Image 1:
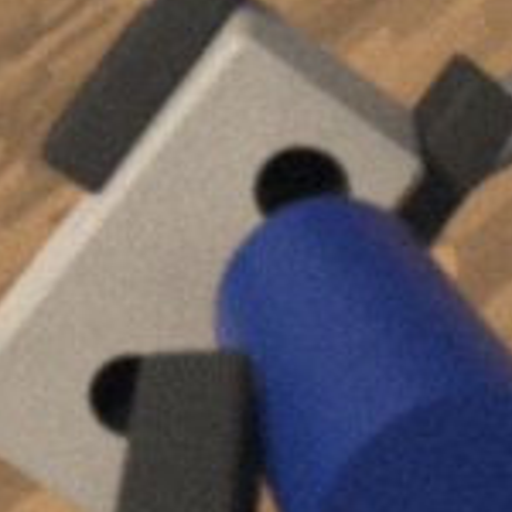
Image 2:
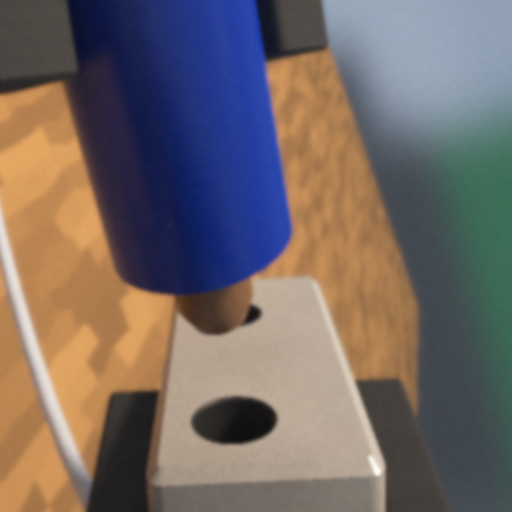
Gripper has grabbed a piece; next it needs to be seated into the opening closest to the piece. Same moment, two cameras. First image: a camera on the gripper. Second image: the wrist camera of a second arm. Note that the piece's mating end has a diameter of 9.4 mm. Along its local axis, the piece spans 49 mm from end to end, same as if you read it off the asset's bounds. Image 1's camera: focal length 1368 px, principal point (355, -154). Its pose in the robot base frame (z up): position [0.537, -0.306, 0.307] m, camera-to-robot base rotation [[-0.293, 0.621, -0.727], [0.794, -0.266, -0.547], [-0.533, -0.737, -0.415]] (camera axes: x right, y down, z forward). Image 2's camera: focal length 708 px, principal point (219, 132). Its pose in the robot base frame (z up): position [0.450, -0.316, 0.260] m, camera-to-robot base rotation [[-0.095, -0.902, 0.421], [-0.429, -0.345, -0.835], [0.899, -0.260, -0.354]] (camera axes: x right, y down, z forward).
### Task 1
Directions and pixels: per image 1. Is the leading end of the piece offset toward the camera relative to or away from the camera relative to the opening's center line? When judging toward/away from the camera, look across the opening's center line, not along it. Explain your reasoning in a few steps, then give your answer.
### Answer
Image 1: tip at (299, 261), opening at (301, 191)
Image 2: tip at (219, 318), opening at (234, 419)
Let g be the gap along the axis, d the offset away from image 1's camera, and s the offset to the right in image 1
s ≈ 0.2 mm
In image 1 it looks 6.8 mm out along the axis: 0.42 g + 0.91 d = 6.8
In image 2 it looks 11.3 mm out along the axis: 0.85 g + 0.44 d - 0.29 s = 11.3
Solving: g = 12.5 mm, d = 1.7 mm
Answer: away

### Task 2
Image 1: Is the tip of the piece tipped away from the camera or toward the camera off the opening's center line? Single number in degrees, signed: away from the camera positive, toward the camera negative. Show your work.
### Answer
Tip at (299, 261)
30 mm back along its center line: (382, 405)
If it were straight, that would be at (289, 448)
The difference has a component of 39.4 px toward the camera
At about 11.75 px/mm, that's 39.4 / 11.75 = 3.4 mm
Its back end leans asin(3.4 / 30) = 7° that way, so its tip points away from the camera
Answer: 7

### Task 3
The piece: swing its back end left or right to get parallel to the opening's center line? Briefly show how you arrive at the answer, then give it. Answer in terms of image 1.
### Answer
Tip at (299, 261)
30 mm back along its center line: (382, 405)
If it were straight, that would be at (289, 448)
The difference has a component of 90.2 px right
At about 12.94 px/mm, that's 90.2 / 12.94 = 7.0 mm
Its back end leans asin(7.0 / 30) = 13° that way, so its tip points left
Answer: left
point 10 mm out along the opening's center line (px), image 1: (299, 233)
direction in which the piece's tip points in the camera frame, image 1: [-0.25, -0.08, 0.96]
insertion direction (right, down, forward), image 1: [-0.01, -0.18, 0.98]
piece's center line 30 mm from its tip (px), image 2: (167, 84)
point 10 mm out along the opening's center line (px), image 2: (230, 341)
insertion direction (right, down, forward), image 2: [0.05, 0.98, 0.17]
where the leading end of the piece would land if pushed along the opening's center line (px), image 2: (224, 413)
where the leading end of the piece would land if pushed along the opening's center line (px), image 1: (302, 206)
